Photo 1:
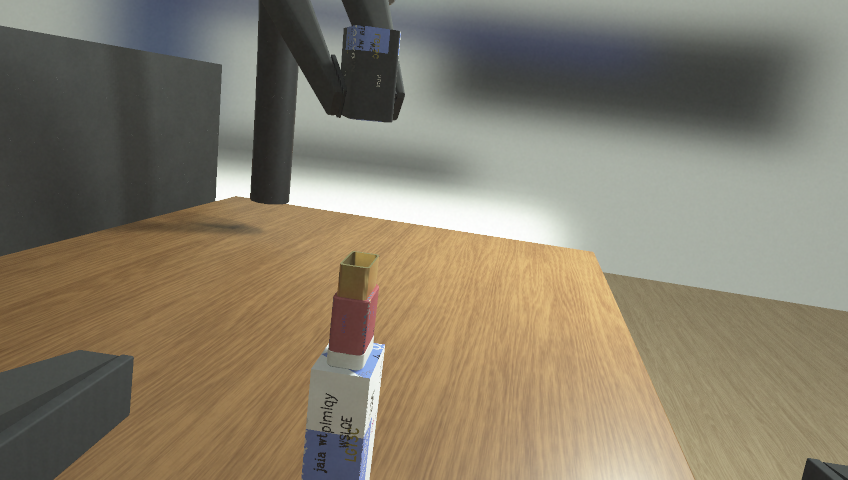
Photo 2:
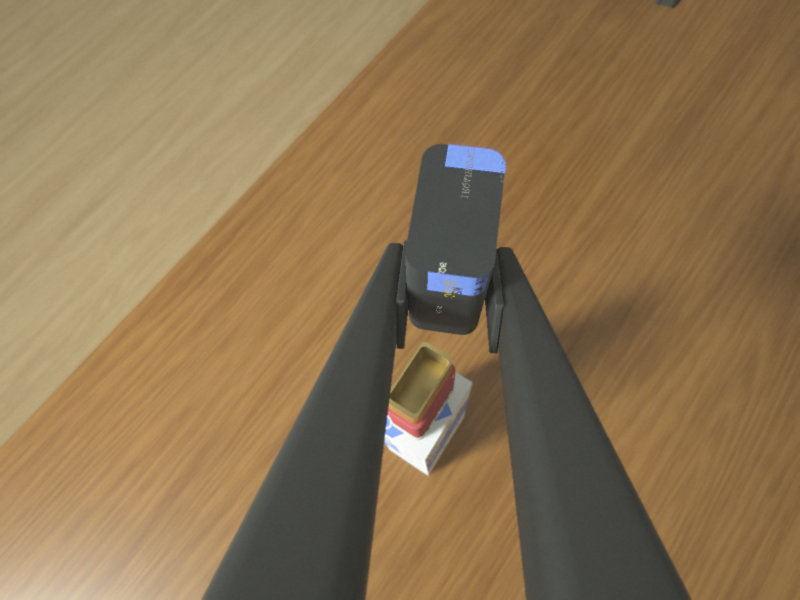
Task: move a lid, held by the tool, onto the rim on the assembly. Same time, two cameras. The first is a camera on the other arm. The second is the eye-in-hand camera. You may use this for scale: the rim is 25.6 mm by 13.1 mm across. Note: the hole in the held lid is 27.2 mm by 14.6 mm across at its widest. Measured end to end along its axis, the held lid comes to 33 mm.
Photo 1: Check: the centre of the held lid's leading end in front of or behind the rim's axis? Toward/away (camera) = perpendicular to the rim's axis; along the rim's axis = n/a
in front

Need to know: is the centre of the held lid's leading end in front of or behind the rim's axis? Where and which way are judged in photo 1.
in front

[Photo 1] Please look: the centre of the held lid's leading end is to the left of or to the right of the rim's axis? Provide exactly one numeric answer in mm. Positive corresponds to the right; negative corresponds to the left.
-4.5

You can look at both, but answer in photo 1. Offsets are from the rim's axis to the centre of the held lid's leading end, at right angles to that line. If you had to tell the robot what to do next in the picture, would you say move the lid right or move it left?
I'd say move it right.

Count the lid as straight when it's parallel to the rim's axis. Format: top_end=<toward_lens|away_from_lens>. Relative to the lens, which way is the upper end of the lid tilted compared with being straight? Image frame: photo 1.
top_end=toward_lens

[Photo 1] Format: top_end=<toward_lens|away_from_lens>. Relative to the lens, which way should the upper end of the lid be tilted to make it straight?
top_end=away_from_lens

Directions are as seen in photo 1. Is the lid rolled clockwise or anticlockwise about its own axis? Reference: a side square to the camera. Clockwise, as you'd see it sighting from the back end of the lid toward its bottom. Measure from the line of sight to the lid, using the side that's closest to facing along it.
anticlockwise

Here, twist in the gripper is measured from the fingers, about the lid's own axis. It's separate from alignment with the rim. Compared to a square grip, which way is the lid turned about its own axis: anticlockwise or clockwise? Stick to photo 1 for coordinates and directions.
clockwise

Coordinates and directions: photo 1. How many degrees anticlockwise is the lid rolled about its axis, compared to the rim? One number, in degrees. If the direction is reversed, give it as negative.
+24
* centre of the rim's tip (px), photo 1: [360, 259]
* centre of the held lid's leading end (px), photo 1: [364, 117]
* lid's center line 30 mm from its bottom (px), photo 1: [370, 38]
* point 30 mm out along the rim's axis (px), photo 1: [367, 192]
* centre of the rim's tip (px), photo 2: [419, 379]
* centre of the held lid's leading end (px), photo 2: [449, 277]
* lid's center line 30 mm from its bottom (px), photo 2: [455, 215]
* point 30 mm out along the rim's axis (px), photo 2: [416, 356]
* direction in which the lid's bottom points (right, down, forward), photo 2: [0.04, 0.38, 0.92]
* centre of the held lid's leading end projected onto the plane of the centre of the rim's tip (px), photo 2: [446, 346]
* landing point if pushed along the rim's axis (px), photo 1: [349, 267]

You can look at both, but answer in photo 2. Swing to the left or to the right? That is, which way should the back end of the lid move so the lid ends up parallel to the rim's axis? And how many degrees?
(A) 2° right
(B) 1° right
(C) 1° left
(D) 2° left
D

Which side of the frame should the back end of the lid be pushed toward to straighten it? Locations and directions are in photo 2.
Left
